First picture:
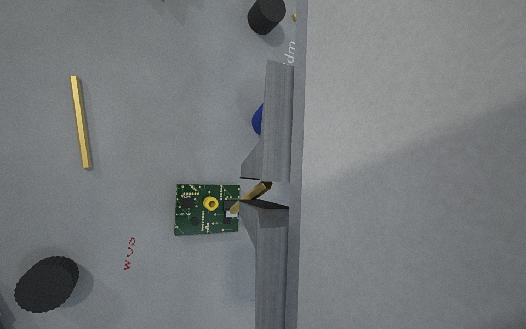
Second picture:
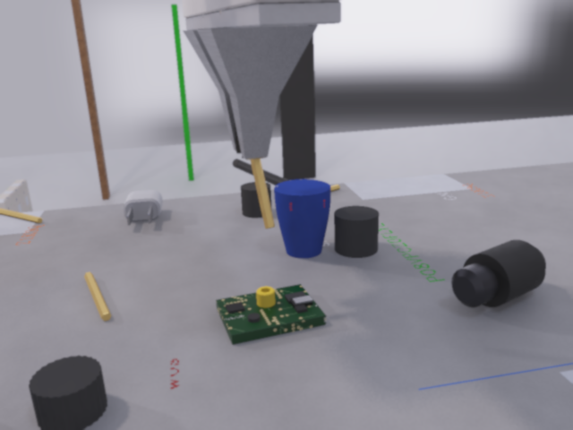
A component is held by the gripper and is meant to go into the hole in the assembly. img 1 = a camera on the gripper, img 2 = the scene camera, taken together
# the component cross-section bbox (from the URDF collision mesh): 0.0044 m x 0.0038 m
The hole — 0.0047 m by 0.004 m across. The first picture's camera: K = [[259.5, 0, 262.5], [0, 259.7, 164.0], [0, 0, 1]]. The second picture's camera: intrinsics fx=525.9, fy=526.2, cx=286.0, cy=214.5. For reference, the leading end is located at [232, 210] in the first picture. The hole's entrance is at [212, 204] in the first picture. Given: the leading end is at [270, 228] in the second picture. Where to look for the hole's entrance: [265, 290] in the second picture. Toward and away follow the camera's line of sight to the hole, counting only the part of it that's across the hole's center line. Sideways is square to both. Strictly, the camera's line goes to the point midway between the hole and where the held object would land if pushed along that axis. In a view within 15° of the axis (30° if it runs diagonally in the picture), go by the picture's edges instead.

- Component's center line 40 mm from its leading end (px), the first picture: [259, 189]
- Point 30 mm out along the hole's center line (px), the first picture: [227, 211]
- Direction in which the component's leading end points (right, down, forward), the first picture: [-0.36, 0.36, 0.86]
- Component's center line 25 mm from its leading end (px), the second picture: [257, 168]
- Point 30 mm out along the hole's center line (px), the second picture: [261, 224]
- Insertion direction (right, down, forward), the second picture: [0.03, 0.94, 0.33]
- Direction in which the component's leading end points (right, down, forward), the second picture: [0.21, 0.98, 0.03]
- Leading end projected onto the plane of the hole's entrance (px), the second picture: [273, 288]
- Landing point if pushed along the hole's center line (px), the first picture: [217, 204]
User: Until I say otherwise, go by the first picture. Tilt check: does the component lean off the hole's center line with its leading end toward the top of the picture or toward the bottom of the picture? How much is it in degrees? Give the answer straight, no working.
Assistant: Down, 16°
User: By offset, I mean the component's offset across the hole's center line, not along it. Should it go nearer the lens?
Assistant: Yes
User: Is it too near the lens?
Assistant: No
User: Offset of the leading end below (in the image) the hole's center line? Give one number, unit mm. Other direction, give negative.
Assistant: -1.4
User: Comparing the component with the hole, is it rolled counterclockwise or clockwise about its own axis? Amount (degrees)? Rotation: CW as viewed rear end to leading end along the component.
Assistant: Unclear from this view: probably between 10° clockwise and 23° counterclockwise. A closer look or another angle would help.
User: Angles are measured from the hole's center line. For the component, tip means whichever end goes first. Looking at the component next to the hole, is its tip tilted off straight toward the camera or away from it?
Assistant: Its tip is tilted off away from the camera.
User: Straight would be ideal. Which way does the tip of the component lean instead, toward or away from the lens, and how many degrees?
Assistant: Away from the lens, 13°
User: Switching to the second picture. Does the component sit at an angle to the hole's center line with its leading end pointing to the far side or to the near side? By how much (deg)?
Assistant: Near side, 18°
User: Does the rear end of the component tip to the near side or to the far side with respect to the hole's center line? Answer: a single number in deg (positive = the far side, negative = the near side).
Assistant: 18
